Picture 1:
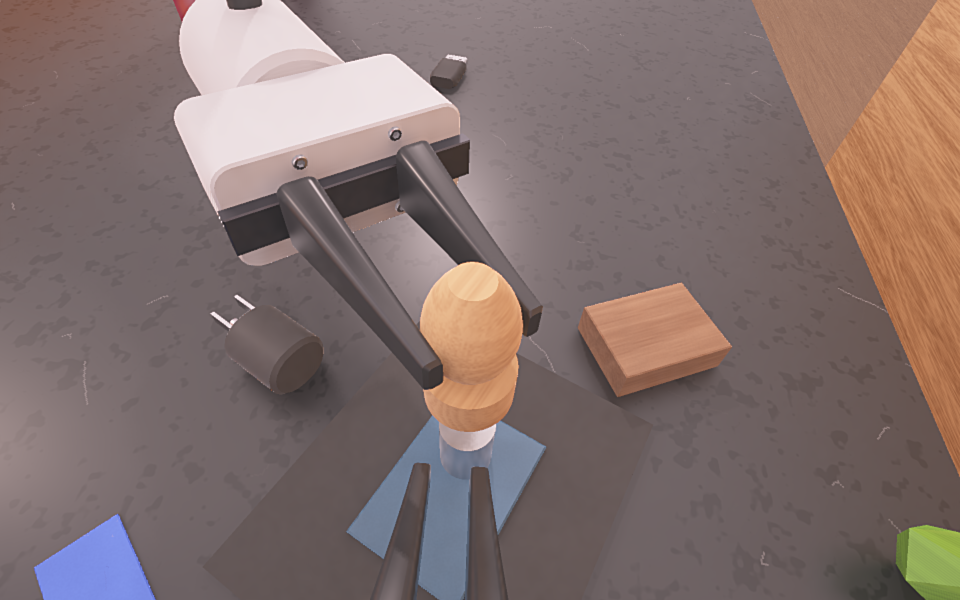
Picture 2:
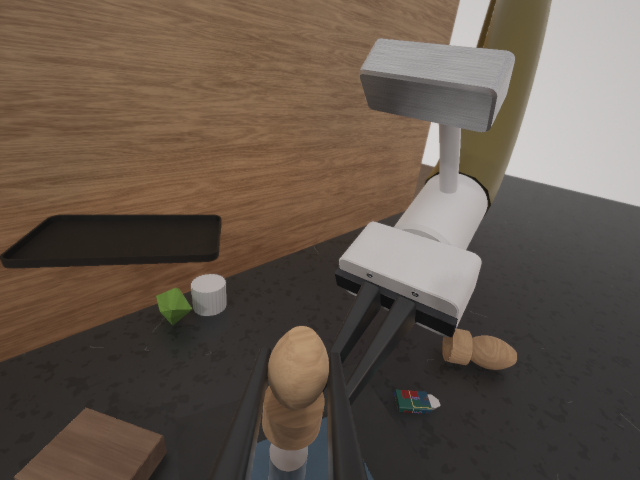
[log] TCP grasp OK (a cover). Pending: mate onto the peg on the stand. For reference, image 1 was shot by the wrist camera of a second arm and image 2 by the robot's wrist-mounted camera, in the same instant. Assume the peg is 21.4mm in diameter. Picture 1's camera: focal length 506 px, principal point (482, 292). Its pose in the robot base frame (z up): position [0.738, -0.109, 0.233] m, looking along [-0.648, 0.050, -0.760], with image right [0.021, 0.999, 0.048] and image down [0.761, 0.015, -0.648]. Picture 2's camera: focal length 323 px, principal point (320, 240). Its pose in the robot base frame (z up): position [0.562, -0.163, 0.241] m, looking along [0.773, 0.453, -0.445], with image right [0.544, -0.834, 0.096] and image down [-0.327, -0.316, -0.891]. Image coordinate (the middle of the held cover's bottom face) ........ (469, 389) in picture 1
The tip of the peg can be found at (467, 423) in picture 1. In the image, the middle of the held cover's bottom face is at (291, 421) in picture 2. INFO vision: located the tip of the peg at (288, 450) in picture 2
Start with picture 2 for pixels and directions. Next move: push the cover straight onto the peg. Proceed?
Yes. It's lined up and straight, so slide it straight on.
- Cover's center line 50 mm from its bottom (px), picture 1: (472, 298)
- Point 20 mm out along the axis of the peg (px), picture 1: (468, 397)
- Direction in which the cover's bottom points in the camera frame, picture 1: [-0.04, 0.62, 0.78]
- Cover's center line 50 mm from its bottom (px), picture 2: (301, 347)
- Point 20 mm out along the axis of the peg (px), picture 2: (290, 427)
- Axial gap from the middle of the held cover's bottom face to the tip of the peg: 0.0250 m
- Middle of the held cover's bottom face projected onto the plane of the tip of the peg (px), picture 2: (289, 450)
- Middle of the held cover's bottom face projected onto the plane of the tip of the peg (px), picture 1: (467, 423)
